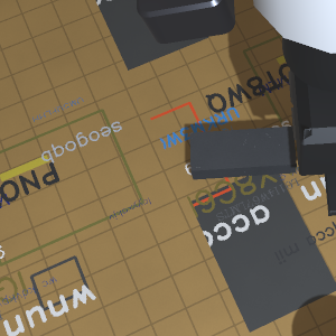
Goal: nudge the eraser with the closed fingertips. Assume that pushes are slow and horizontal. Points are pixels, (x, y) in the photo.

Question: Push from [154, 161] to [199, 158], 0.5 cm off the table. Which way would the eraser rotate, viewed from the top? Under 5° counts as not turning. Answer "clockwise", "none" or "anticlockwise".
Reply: none

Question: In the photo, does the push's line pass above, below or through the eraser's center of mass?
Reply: Through it

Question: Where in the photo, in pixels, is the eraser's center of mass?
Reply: [243, 152]

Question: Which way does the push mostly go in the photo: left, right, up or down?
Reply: right
